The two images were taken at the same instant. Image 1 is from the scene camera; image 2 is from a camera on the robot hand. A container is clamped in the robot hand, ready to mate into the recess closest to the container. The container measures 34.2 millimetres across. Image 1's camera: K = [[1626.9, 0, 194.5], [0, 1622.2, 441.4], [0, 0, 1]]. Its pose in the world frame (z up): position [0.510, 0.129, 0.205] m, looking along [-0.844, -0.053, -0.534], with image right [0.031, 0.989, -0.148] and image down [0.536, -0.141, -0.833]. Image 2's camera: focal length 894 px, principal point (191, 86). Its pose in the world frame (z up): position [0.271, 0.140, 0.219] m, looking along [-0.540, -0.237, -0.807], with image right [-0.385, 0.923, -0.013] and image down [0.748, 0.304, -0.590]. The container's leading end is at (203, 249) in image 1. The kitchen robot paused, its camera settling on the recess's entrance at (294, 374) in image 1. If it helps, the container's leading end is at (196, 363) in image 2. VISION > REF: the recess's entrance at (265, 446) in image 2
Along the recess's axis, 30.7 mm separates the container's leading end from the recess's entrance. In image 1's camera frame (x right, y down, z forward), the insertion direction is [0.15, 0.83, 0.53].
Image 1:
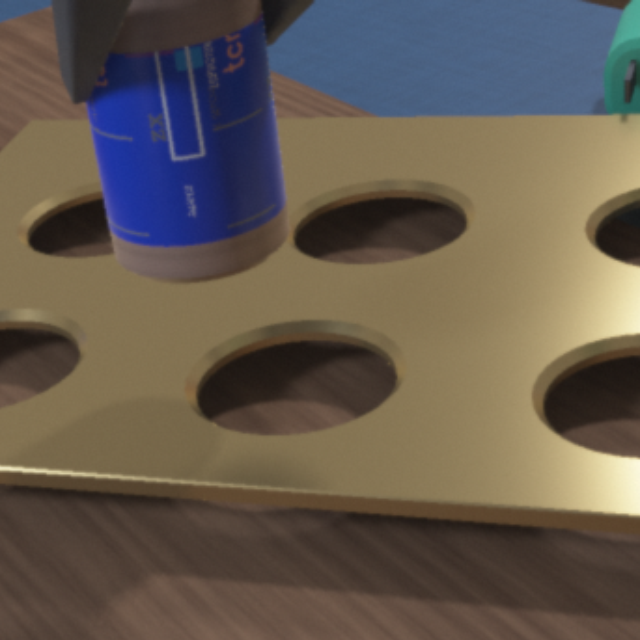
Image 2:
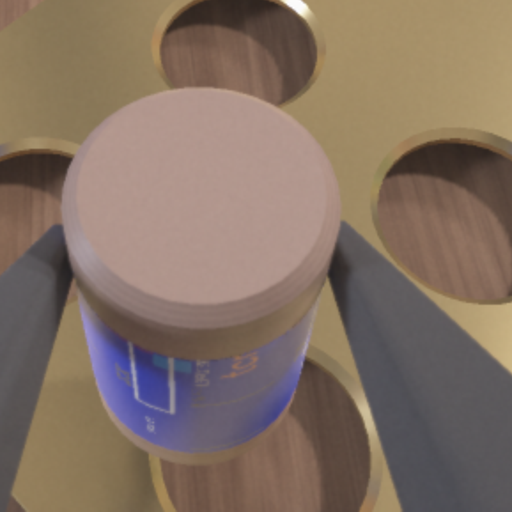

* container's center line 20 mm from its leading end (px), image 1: (188, 152)
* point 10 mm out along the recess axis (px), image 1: (288, 331)
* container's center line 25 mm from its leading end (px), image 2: (198, 299)
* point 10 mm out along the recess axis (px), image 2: (268, 431)
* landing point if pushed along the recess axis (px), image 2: (197, 416)
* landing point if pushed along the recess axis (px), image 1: (225, 384)
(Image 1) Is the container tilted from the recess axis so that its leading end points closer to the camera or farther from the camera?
closer
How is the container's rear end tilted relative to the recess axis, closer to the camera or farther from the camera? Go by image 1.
farther
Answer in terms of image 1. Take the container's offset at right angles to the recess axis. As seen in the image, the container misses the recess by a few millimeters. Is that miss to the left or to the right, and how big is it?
To the left, 14.3 mm
